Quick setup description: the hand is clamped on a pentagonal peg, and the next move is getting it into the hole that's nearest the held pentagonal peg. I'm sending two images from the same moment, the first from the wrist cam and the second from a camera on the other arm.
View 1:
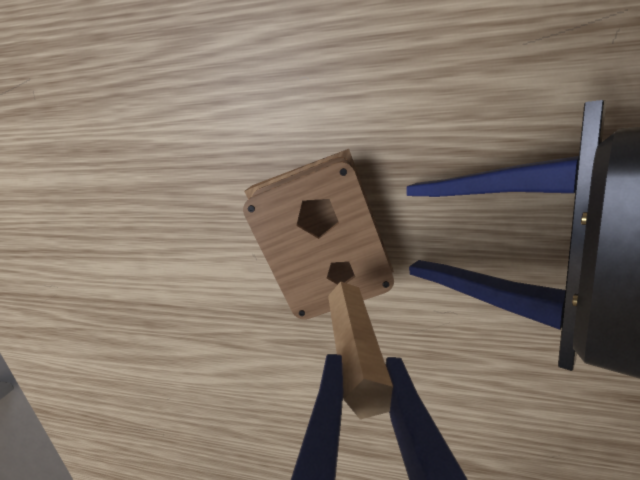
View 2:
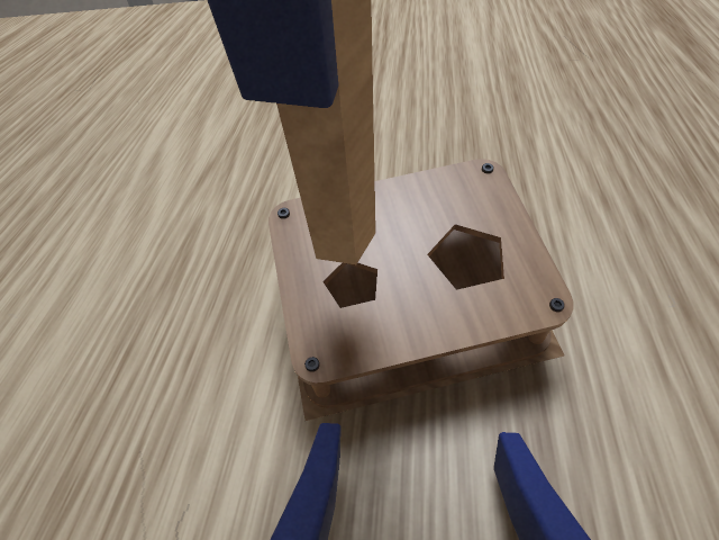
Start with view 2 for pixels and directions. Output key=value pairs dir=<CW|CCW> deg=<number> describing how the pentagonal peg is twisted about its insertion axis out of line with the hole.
dir=CW deg=24.0
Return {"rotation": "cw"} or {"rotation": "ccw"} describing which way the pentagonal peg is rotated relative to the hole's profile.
{"rotation": "cw"}
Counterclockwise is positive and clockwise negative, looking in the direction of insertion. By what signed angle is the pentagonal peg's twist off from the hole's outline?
-24.0°
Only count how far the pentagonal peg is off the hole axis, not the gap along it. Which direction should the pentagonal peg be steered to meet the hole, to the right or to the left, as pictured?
It should be steered to the right.
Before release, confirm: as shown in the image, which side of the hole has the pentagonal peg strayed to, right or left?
Left
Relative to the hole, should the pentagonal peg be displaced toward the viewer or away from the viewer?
Away from the viewer
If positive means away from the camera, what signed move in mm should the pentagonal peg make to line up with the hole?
+1.1 mm
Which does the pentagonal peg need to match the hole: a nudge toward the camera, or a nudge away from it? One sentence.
It needs a nudge away from the camera.
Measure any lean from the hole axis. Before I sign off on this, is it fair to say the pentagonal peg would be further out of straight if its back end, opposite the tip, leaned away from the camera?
No
